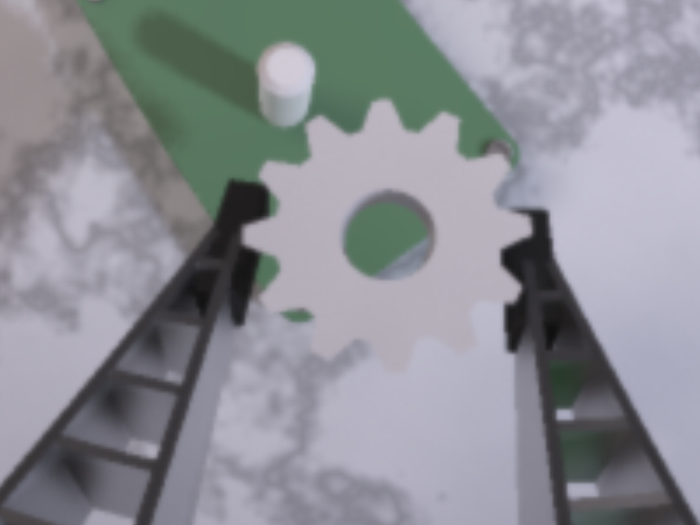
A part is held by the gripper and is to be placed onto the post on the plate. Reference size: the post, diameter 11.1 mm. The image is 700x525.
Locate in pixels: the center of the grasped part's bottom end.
(386, 242)
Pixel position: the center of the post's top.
(286, 67)
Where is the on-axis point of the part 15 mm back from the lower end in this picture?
(387, 235)
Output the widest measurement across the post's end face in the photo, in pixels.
40 px
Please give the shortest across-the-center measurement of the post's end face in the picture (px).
37 px
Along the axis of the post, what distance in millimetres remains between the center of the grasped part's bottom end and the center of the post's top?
Can't tell exactly at this size: about 29 to 46 mm. A closer look would help.
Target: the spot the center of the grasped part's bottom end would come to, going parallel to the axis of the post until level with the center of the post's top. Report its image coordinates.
(362, 251)
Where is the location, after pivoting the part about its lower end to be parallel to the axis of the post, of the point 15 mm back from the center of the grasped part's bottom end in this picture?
(402, 236)
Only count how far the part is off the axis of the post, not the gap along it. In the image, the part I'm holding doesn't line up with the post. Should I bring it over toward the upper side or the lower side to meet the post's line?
upper
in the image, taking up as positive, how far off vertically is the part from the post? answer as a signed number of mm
-35.0 mm
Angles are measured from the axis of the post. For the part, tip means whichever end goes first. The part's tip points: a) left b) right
b
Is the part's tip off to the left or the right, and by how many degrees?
The right, 7°
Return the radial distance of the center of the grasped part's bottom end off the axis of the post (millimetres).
38.3 mm
